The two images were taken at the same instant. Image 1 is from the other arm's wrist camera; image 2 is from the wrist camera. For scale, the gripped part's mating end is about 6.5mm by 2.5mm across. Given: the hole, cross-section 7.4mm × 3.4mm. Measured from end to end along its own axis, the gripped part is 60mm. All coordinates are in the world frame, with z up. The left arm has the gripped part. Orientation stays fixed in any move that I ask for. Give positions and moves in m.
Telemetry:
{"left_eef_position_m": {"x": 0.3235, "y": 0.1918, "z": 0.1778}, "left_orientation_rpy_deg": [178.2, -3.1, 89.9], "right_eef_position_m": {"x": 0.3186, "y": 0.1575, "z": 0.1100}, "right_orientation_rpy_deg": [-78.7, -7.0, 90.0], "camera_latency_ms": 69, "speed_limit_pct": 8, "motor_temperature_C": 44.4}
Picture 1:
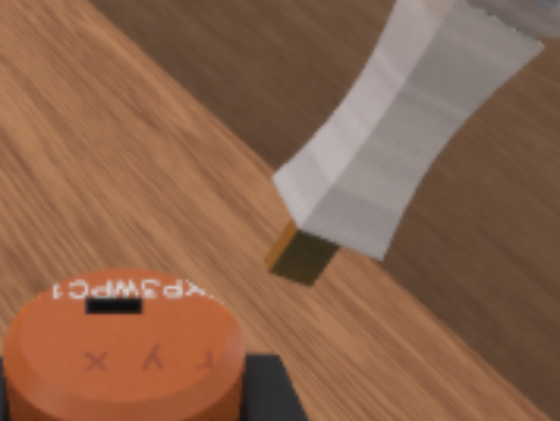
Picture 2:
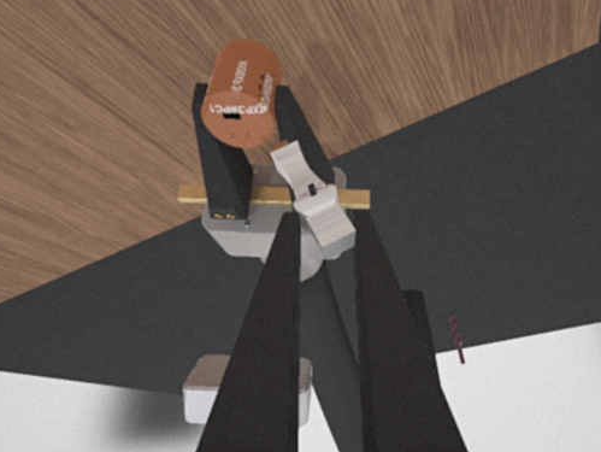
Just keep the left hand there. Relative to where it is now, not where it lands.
{"x": 0.0000, "y": 0.0000, "z": 0.0000}
